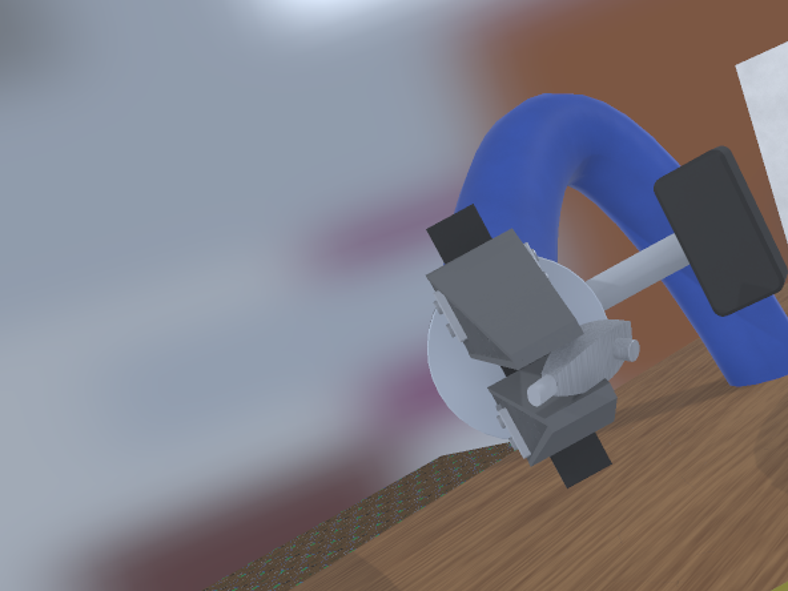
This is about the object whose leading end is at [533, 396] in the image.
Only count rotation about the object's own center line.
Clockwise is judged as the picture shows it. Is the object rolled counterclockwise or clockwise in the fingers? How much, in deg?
clockwise, 27°
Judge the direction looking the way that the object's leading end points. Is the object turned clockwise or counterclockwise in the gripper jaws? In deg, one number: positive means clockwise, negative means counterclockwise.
-27
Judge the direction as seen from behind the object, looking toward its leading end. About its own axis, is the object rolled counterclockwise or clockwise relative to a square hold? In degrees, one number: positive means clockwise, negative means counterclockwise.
-27
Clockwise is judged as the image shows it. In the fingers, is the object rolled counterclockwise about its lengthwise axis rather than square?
no
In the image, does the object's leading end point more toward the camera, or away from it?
toward
